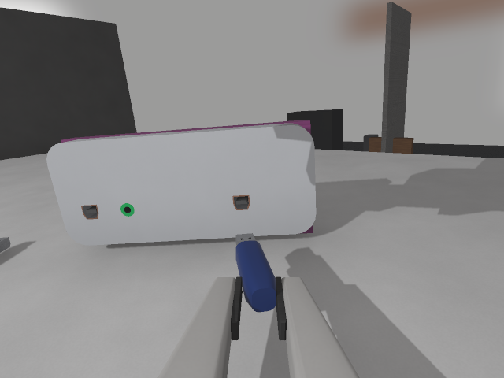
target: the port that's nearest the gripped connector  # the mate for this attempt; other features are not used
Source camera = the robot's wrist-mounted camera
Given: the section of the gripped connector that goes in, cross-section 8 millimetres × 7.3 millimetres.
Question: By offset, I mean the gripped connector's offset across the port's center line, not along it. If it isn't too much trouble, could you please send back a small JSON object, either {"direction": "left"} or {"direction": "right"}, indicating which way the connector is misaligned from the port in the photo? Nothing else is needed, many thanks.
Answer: {"direction": "right"}
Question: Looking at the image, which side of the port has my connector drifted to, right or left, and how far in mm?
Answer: Right, 6 mm
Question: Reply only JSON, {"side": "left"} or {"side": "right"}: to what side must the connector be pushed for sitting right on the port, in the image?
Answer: {"side": "left"}
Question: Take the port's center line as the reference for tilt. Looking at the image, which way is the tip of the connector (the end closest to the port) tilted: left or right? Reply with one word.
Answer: left
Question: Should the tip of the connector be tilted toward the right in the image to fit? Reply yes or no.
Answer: yes
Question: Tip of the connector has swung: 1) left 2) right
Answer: 1
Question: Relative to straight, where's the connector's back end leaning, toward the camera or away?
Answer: It's leaning toward the camera.
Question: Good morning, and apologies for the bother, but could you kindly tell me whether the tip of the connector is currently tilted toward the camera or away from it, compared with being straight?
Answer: Away
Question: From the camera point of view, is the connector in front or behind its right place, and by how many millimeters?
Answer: Behind, 5 mm
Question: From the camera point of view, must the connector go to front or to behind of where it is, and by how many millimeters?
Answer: To front, 5 mm
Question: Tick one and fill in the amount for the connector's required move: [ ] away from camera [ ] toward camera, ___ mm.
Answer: Toward camera, 5 mm
